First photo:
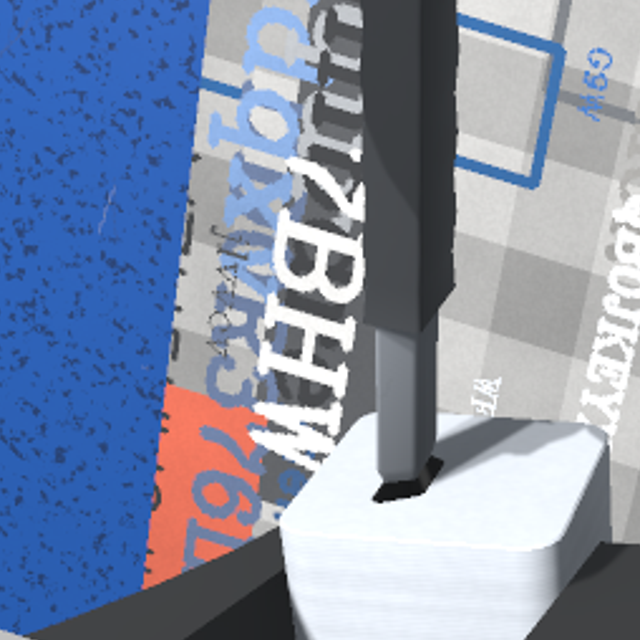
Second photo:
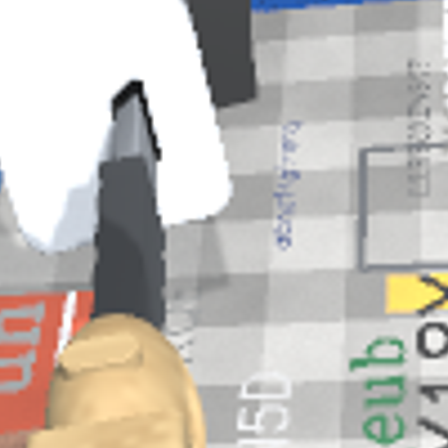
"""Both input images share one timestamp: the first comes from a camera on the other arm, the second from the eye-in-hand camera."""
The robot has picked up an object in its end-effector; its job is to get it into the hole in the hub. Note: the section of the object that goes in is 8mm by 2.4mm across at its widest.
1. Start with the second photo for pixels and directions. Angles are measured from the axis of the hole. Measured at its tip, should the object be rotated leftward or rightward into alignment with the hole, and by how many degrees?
Leftward, 6°
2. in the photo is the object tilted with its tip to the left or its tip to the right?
right
